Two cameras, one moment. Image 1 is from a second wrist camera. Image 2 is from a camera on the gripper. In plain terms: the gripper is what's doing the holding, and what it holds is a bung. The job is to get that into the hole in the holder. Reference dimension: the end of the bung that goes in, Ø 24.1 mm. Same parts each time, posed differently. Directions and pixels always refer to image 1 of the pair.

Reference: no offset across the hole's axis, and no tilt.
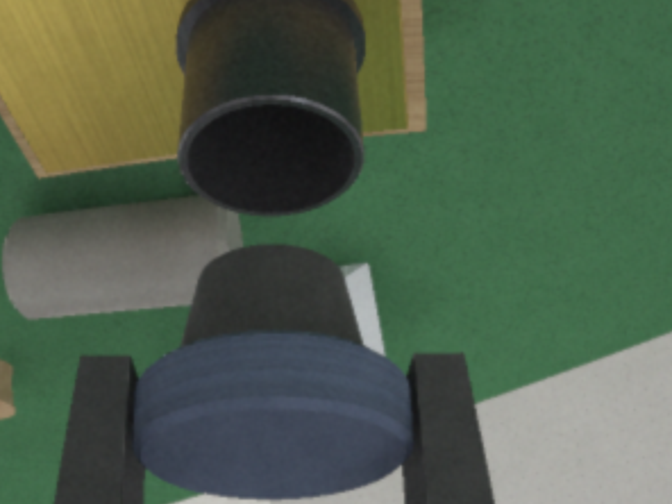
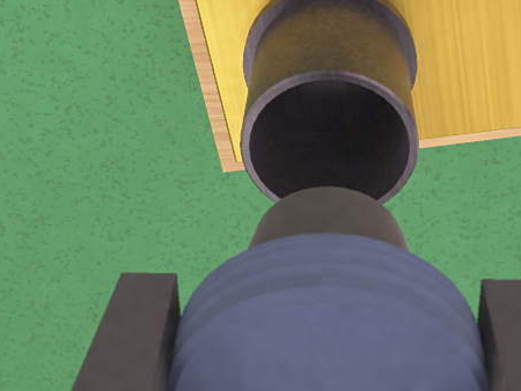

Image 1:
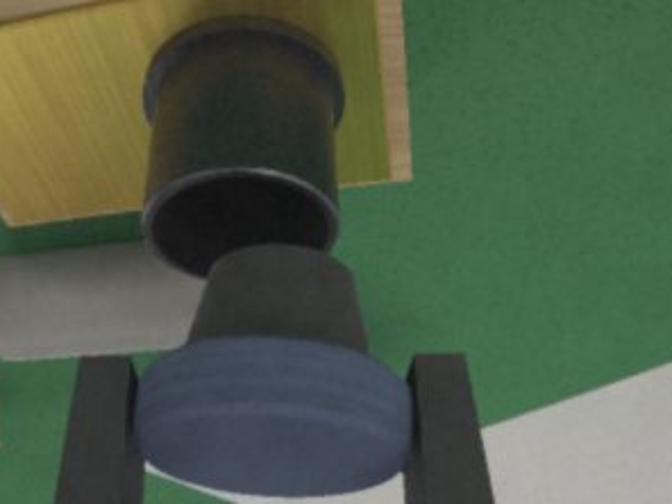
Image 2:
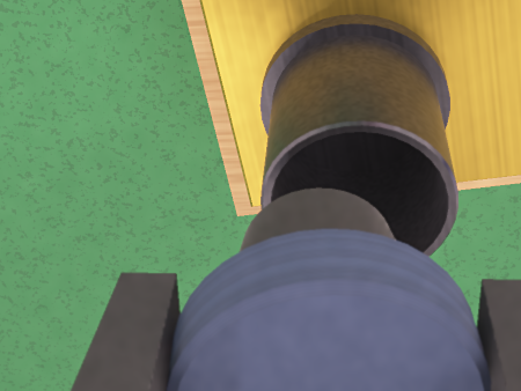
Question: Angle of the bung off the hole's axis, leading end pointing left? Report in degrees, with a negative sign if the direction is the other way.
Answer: -4
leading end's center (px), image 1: [282, 284]
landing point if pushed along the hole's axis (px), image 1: [281, 231]

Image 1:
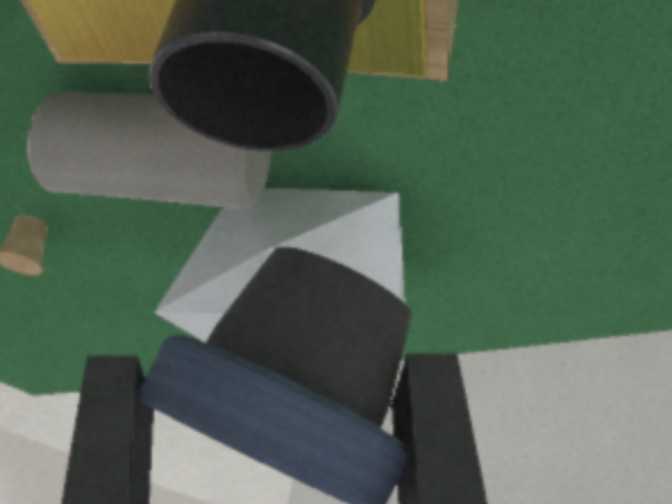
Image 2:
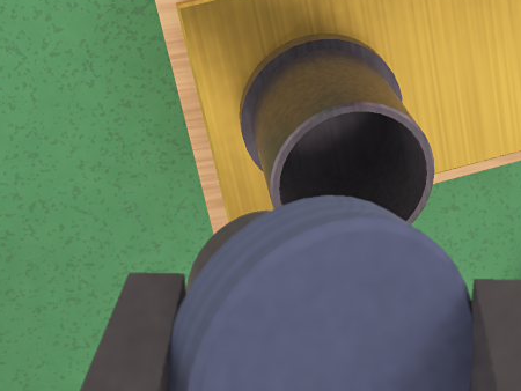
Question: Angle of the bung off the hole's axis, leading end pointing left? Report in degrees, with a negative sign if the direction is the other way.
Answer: -13
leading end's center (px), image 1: [342, 284]
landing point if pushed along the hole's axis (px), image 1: [372, 125]

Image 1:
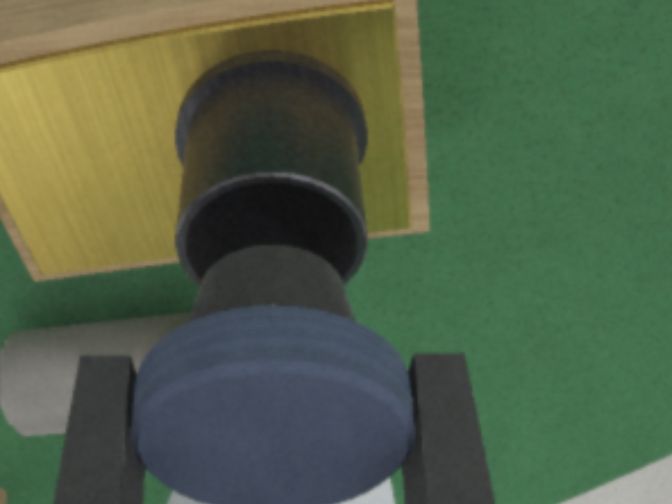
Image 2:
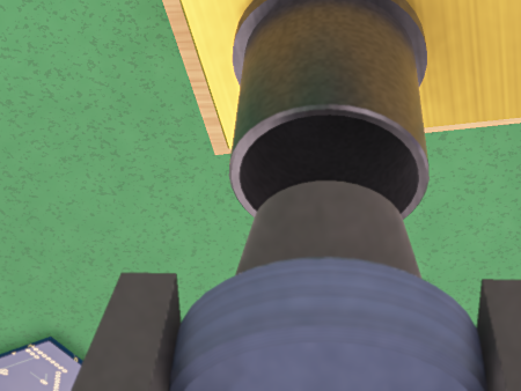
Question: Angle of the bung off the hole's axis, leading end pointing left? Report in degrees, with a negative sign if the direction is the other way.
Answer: 0
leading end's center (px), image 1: [271, 296]
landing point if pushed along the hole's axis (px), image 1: [271, 249]

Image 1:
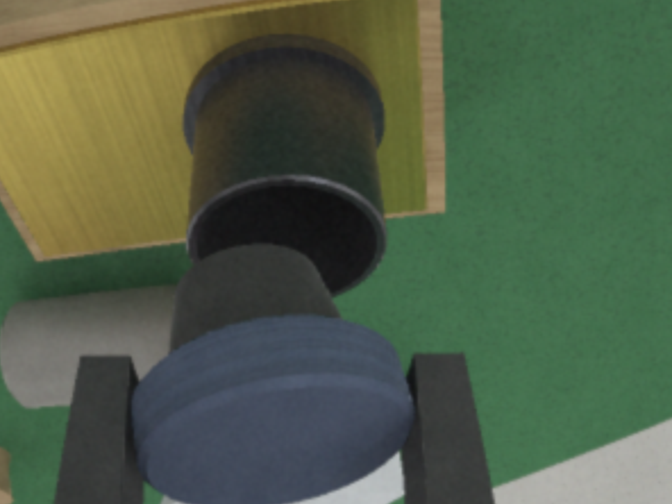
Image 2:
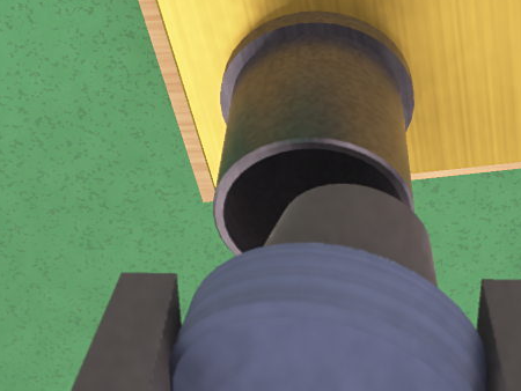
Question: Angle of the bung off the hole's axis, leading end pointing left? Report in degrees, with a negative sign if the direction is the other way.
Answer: 9
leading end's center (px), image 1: [246, 292]
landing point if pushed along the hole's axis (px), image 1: [247, 258]
